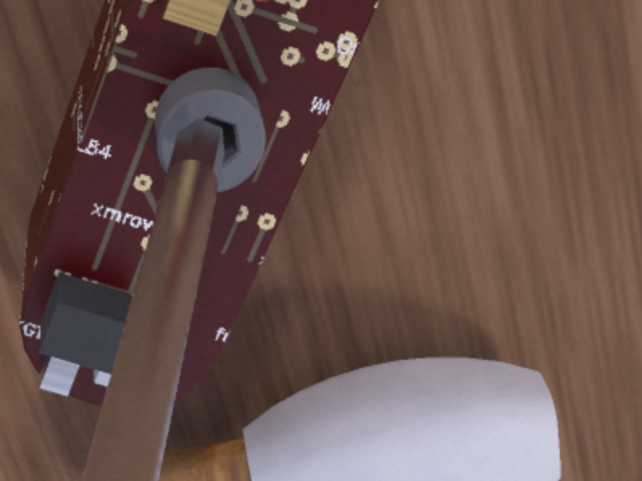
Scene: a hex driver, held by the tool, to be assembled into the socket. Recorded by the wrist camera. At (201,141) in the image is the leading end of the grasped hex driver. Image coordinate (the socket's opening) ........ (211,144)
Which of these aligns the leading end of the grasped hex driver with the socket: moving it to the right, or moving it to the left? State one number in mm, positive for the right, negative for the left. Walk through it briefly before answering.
Tip at (201,141), socket at (211,144)
Gap along the axis ≈ 2.2 mm
Pushed straight in, it lands at (200,132)
Its miss has a component of 9.2 px to the left
Scale that way ≈ 10.87 px/mm
Offset = 9.2 / 10.87 = 0.8 mm
Final answer: 0.8
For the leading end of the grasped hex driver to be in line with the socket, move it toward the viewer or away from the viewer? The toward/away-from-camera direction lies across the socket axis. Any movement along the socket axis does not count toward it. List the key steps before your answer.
Tip at (201,141), socket at (211,144)
Gap along the axis ≈ 2.2 mm
Pushed straight in, it lands at (200,132)
Its miss has a component of 13.6 px toward the viewer
Scale that way ≈ 10.19 px/mm
Offset = 13.6 / 10.19 = 1.3 mm
Final answer: away
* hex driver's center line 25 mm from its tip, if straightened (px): (220,258)
